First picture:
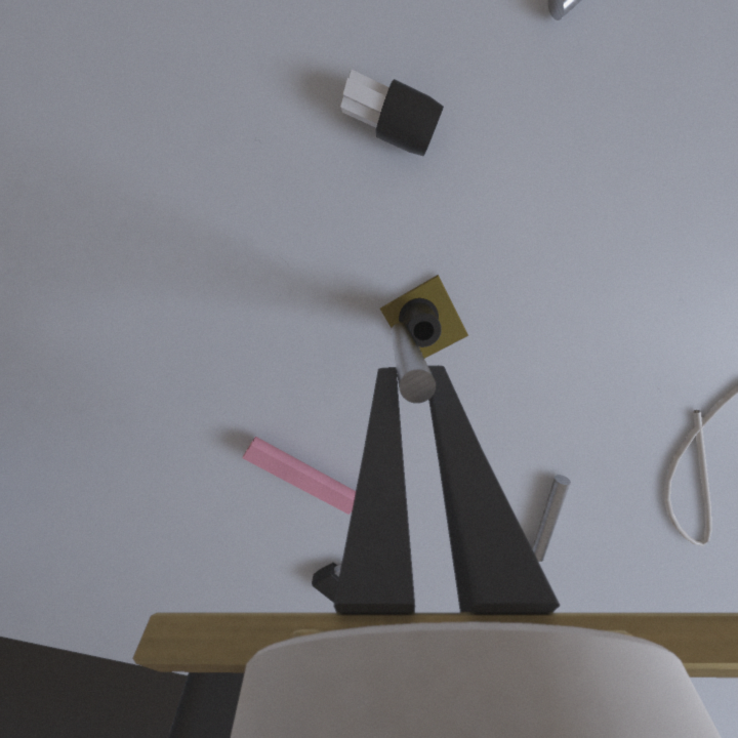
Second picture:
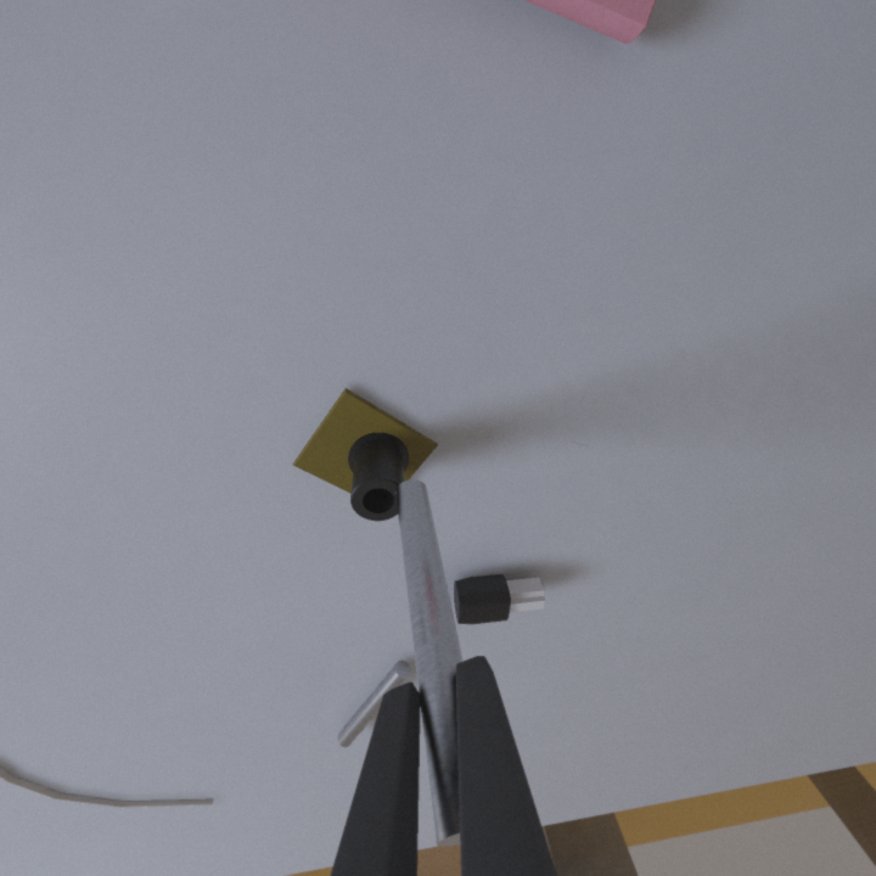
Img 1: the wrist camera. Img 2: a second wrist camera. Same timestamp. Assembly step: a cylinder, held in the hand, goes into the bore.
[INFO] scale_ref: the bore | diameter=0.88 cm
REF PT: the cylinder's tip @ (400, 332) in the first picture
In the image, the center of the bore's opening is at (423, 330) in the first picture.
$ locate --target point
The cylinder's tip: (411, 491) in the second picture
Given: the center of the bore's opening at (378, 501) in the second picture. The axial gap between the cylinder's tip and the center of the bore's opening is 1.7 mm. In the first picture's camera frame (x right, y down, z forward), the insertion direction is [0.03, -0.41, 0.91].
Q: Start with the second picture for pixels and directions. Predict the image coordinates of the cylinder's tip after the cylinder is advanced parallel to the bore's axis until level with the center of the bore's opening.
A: (411, 487)

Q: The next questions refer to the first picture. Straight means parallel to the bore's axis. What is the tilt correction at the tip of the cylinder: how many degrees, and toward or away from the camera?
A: 7° toward the camera

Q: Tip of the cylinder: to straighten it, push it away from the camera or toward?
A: Toward

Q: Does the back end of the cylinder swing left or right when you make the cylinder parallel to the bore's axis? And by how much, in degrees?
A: 2 degrees left

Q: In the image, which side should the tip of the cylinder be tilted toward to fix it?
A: Right

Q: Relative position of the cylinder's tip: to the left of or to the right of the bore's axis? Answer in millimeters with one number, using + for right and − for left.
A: -9.4

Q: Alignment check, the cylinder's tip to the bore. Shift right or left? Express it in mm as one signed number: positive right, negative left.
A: 9.4

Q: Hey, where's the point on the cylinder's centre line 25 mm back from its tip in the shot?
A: (405, 345)

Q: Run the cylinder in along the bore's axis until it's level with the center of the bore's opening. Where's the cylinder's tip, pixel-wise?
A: (400, 331)

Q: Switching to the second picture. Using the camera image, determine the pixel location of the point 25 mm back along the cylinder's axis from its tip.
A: (424, 571)

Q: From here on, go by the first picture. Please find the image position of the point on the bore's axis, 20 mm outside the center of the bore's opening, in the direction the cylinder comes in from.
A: (429, 347)

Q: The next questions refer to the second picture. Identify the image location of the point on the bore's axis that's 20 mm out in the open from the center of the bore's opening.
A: (378, 556)
